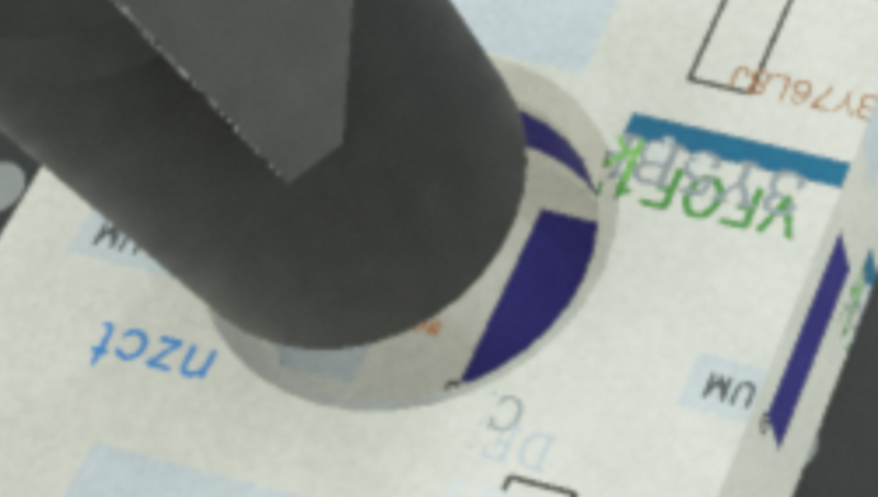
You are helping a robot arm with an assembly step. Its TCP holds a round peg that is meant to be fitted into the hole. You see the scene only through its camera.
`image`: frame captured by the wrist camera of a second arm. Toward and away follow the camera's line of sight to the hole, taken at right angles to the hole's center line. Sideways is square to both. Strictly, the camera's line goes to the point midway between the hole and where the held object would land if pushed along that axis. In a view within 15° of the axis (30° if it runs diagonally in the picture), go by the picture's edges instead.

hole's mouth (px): [409, 223]
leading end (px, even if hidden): [355, 186]
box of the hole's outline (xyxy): [225, 72, 593, 385]
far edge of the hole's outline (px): [338, 95]
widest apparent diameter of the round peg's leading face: 316 px
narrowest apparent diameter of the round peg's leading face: 271 px
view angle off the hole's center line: 35°
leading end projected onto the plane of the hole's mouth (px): [385, 239]
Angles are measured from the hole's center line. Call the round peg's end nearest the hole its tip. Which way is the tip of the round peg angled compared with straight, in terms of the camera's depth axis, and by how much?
Away from the camera, 8°
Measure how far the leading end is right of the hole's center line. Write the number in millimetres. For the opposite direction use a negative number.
-2
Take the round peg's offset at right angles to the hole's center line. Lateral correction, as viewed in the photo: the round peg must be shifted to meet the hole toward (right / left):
Right
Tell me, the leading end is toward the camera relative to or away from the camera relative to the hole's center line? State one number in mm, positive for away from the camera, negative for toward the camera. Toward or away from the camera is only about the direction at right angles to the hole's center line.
0
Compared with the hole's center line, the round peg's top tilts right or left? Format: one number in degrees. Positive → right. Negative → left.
-6
